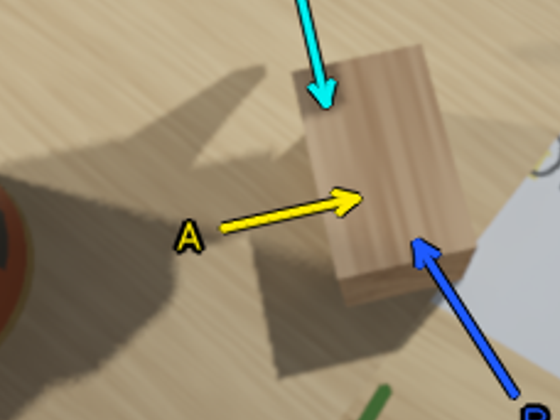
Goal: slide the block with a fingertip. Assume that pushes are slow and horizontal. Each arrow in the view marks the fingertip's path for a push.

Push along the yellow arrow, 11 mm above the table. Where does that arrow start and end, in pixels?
From [223, 228] to [356, 198]

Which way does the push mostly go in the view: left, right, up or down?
right

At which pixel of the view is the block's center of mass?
[382, 182]

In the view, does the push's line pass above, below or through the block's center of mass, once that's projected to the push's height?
Through it

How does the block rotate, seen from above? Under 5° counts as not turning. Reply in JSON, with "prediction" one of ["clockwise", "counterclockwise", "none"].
{"prediction": "none"}
